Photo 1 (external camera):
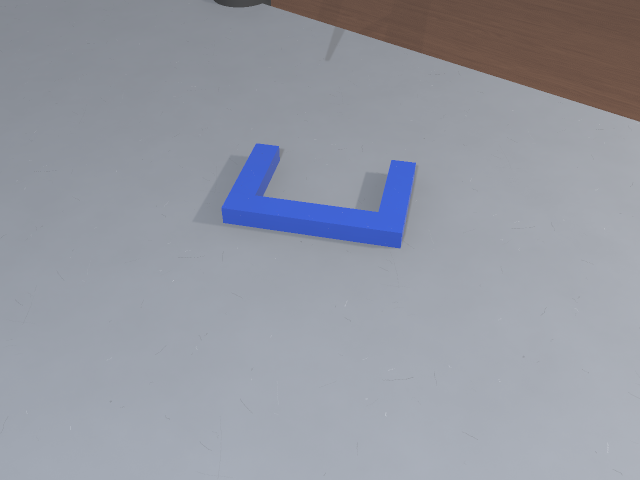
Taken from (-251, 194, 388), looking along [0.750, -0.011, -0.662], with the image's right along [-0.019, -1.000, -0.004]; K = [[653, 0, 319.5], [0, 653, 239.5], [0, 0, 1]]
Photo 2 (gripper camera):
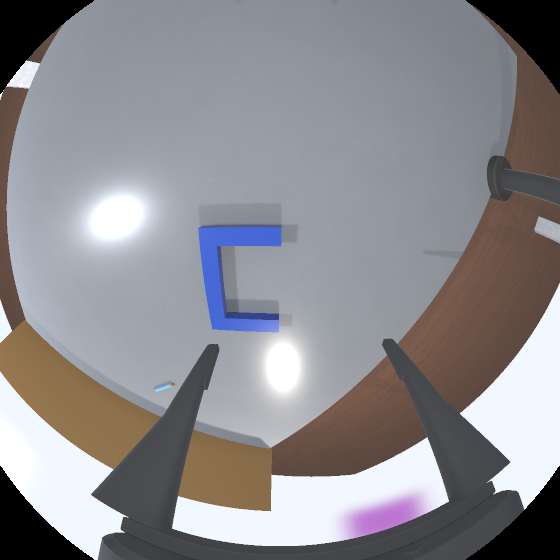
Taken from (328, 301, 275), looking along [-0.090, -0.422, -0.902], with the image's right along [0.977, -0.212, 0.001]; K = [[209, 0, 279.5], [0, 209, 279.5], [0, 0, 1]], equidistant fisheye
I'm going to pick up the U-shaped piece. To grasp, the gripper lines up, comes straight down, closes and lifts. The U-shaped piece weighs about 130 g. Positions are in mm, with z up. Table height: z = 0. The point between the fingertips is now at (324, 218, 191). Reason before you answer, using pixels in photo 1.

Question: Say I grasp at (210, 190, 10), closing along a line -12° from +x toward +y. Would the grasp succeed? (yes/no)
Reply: Open fingertips: (305, 251) and (326, 185)
Their height above the table: 10 mm
Way in: clear.
The fingers overlap it by 8 mm from their tips.
Width at the pads: 24 mm
Once gripped, the pads press on it head-on.
Weight: about 130 g
Center of mass: (319, 201), 28 mm horizontally from the middle of where it's gripped
The pads can hold that.
Answer: yes
